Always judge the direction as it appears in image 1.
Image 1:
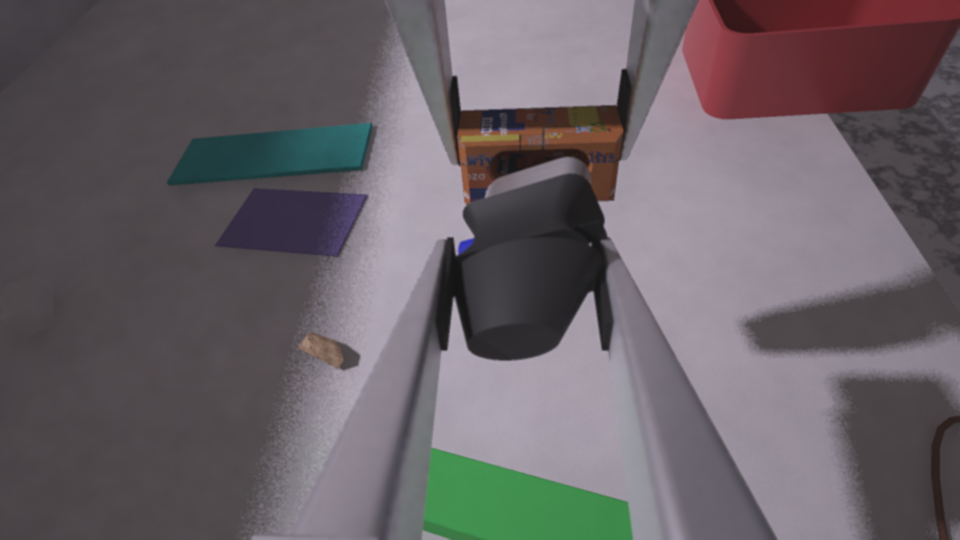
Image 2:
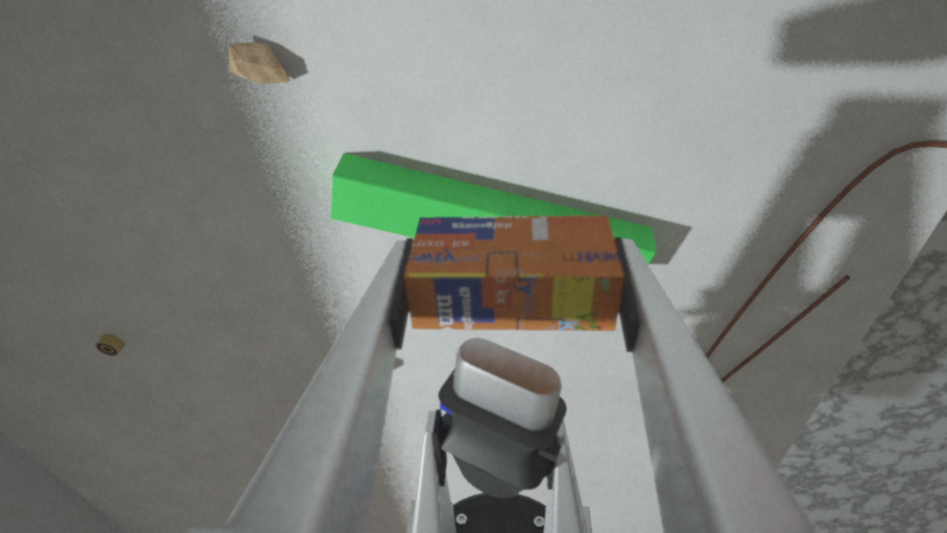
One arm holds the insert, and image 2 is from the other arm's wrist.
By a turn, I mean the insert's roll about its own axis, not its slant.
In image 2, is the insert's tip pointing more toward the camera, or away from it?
toward
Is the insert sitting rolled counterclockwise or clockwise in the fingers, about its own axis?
counterclockwise
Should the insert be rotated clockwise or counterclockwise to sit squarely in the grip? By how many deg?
23° clockwise
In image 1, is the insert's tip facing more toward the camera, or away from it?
away
